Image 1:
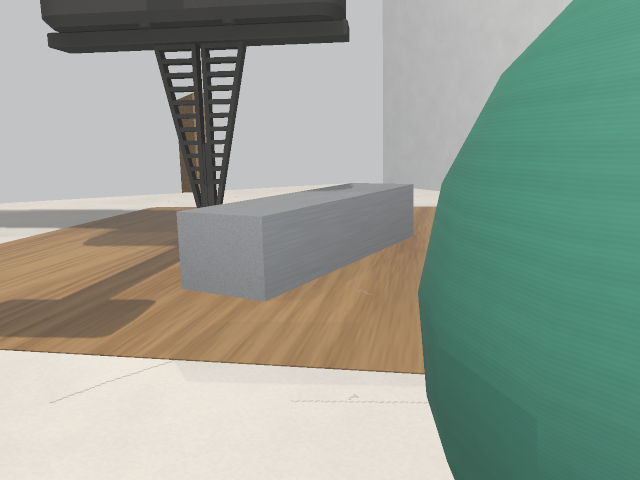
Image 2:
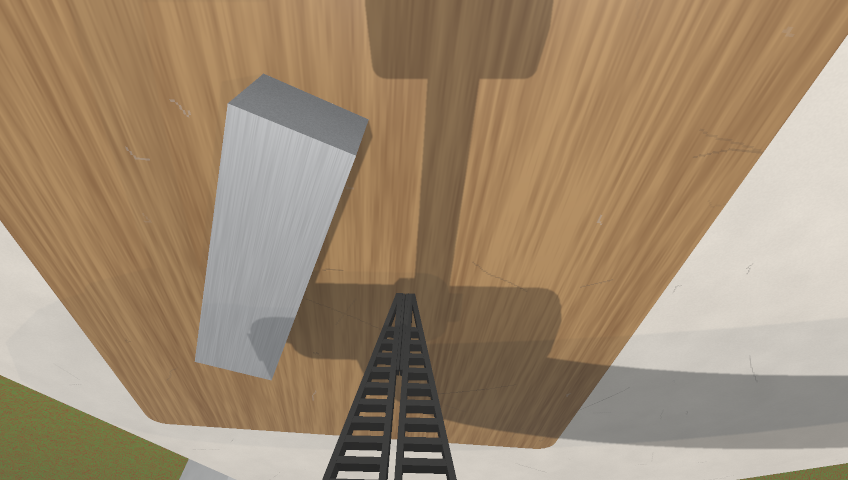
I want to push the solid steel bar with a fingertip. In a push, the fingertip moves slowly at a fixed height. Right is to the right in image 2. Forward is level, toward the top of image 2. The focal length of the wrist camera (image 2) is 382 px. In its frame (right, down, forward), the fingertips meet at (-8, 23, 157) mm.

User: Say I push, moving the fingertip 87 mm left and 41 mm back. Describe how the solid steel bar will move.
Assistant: It slides, and turns clockwise by about 15° (seen from above).
